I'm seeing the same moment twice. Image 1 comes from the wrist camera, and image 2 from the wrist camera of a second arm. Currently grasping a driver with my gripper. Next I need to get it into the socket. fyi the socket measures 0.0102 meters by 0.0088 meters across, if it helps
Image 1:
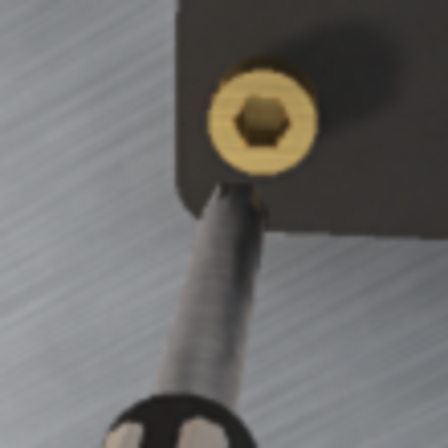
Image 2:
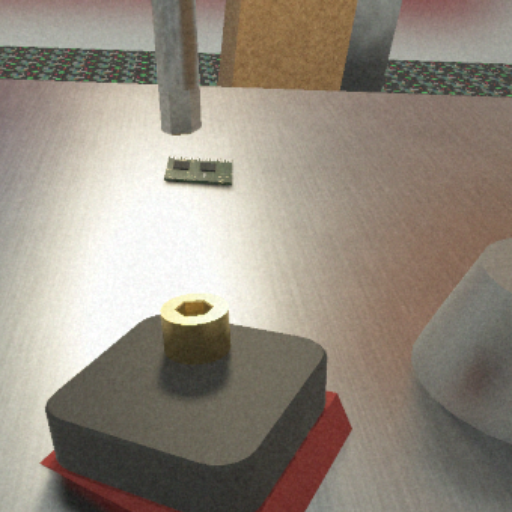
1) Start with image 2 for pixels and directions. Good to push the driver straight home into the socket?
No. Move the driver 0.5 mm left and 1.3 mm towards the camera. Then push it straight in.
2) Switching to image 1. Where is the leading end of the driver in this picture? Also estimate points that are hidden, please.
[236, 208]
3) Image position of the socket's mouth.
[262, 123]
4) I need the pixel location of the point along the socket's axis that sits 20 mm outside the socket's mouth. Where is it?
[255, 155]
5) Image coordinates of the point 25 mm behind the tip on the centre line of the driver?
[224, 263]
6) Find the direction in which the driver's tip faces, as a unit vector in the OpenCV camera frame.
[0.14, -0.29, 0.95]
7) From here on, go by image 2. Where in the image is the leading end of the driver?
[181, 131]
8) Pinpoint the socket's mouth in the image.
[194, 307]
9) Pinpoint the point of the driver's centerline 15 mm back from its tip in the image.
[177, 64]
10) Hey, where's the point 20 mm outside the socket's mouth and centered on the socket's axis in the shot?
[188, 239]
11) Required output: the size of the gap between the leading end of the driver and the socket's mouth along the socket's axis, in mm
47.1
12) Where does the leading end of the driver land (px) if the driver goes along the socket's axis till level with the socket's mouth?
[195, 305]
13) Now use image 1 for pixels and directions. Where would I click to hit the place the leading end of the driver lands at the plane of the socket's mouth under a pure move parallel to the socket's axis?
[254, 123]
